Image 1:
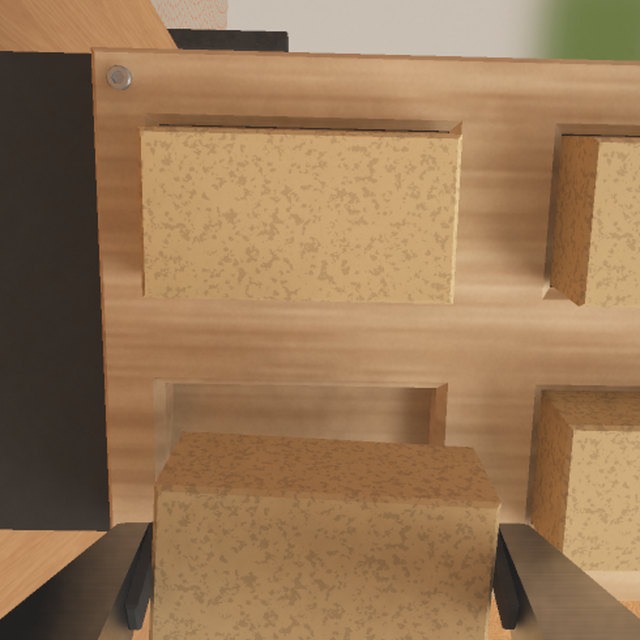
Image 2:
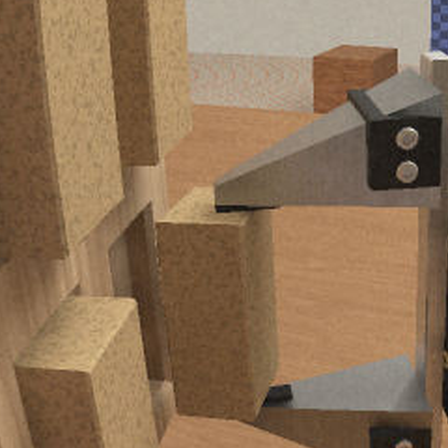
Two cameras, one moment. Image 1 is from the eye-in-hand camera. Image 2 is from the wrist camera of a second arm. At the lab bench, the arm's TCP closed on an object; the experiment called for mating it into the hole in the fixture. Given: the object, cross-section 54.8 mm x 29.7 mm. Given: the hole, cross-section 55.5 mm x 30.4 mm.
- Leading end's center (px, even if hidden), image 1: (324, 511)
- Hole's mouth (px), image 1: (299, 459)
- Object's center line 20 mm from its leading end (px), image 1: (323, 574)
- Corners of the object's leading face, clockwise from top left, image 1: (187, 433), (468, 449), (455, 586), (181, 573)
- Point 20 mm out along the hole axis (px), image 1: (293, 514)
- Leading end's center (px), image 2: (183, 300)
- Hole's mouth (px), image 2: (143, 324)
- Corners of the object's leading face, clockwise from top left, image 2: (154, 223), (192, 190), (207, 361), (176, 410)
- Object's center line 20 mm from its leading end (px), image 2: (253, 304)
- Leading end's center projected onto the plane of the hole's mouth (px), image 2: (147, 298)
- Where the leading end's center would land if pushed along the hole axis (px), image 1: (325, 483)

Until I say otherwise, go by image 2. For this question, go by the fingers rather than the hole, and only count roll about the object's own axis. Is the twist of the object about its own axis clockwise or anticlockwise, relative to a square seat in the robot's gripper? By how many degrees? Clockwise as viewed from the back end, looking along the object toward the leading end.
Clockwise, 3°

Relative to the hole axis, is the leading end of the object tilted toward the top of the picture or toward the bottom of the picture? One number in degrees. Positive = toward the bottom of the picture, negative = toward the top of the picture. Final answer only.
-1

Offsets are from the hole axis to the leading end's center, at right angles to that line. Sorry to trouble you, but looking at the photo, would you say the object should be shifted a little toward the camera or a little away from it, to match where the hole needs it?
toward

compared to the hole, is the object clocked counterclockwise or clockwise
clockwise

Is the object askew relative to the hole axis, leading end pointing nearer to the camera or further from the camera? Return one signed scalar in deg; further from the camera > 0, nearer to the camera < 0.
3

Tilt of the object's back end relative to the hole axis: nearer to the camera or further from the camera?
Nearer

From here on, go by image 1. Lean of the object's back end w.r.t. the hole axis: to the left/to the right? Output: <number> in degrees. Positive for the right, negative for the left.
0
